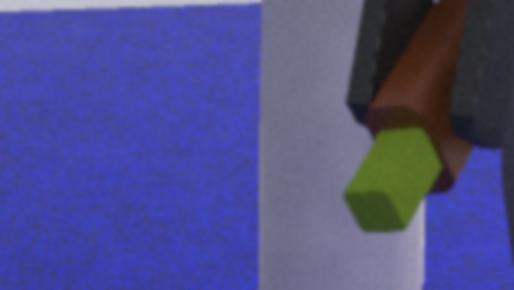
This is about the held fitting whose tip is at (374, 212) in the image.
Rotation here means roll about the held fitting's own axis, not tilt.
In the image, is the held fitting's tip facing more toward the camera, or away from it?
toward

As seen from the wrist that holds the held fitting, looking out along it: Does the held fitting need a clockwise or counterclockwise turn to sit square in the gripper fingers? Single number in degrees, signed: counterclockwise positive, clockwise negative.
14
